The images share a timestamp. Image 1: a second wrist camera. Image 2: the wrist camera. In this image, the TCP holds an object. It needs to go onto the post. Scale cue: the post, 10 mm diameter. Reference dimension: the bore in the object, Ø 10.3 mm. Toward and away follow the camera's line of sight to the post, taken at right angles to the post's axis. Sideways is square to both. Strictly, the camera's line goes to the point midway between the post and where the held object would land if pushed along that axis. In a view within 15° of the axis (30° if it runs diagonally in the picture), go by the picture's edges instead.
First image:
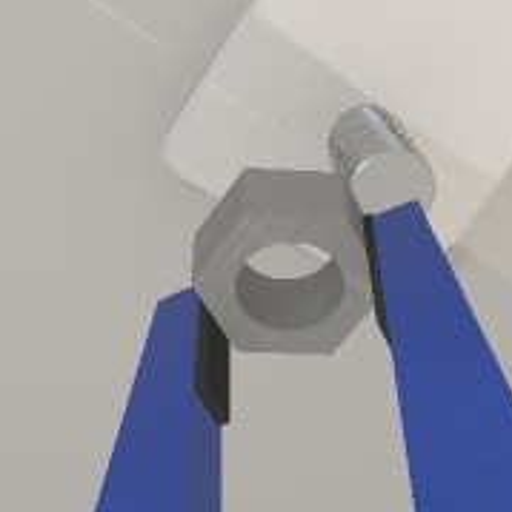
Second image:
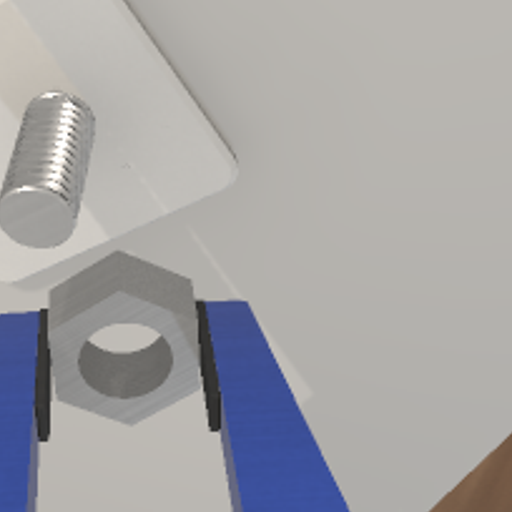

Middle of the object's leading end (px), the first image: [287, 237]
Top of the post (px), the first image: [392, 192]
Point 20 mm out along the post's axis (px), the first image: [429, 259]
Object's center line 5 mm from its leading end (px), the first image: [289, 266]
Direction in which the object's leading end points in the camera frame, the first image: [-0.05, -0.60, 0.80]
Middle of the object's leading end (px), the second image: [123, 317]
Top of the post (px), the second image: [35, 220]
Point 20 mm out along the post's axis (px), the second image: [3, 341]
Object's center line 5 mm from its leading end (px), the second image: [124, 342]
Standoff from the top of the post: 11.1 mm
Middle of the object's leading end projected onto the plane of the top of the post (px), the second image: [133, 252]
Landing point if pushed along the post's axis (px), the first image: [278, 202]

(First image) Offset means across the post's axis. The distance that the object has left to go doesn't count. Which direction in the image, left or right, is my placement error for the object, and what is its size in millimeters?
Left, 11.9 mm

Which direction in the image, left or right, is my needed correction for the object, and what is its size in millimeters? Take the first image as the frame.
Right, 11.9 mm

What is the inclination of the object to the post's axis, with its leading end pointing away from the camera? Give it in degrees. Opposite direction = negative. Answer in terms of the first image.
-11

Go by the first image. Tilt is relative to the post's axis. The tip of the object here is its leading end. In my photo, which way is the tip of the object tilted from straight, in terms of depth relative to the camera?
Toward the camera
